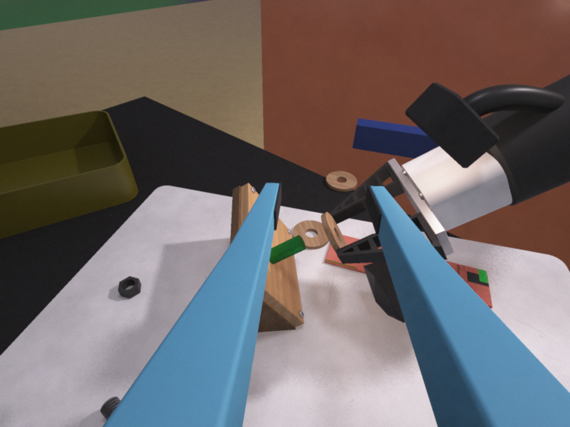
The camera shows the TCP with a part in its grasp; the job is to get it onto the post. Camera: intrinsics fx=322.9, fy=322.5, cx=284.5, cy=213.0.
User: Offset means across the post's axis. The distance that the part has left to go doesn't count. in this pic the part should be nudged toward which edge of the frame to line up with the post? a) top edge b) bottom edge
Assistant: a
